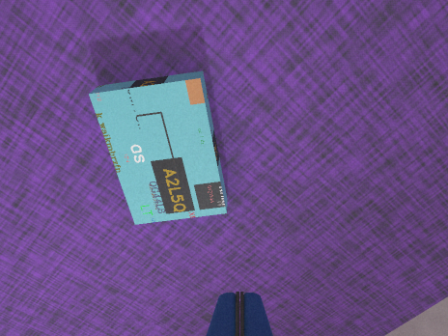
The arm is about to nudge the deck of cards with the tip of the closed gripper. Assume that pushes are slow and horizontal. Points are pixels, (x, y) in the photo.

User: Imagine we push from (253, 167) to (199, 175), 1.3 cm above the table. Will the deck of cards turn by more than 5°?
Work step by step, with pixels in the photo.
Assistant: In the photo, it goes mostly left.
The center of mass is at (166, 153).
The push's line passes below the center of mass.
Pushing left, below the center of mass, turns it clockwise.
Answer: Yes
